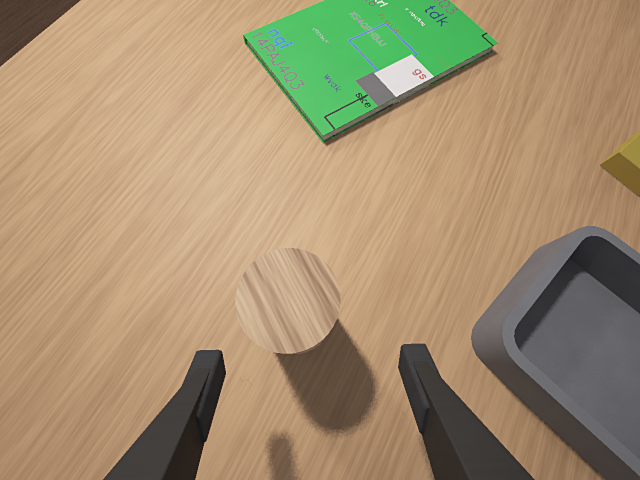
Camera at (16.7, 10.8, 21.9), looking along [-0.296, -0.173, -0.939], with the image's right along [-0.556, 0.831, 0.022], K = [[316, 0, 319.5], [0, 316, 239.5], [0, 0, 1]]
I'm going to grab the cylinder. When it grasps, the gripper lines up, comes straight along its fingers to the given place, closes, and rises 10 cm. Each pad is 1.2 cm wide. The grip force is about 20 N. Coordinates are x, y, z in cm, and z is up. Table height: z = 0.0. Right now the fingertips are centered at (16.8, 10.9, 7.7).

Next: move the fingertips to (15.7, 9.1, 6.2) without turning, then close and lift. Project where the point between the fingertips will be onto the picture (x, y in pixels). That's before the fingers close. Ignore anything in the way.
(293, 316)

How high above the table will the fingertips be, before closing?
6.2 cm

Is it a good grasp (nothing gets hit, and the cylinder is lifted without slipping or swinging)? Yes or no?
Yes

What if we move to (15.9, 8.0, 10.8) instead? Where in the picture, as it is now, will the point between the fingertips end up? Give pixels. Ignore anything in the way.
(257, 288)

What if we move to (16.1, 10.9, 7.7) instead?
(321, 344)

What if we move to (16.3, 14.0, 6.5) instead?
(376, 389)

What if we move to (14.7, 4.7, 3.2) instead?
(246, 266)
